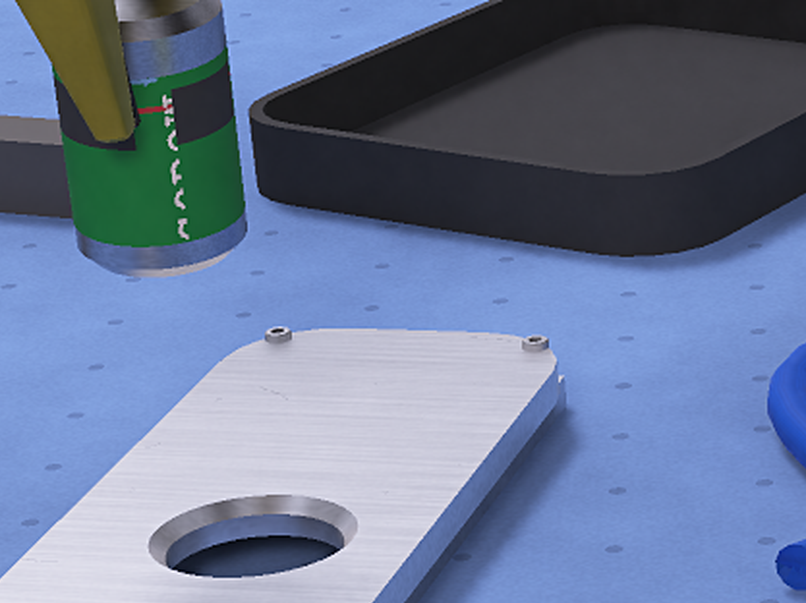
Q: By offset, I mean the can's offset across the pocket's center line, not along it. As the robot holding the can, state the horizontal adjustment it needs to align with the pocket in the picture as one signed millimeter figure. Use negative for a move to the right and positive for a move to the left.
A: -6.9 mm

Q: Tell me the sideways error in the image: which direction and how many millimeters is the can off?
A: Left, 6.9 mm

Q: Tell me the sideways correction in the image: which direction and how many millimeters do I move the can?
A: Right, 6.9 mm

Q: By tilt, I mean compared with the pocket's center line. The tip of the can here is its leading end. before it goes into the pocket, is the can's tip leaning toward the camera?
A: no

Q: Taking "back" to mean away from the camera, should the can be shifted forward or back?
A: forward

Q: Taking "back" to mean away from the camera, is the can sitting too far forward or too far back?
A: too far back
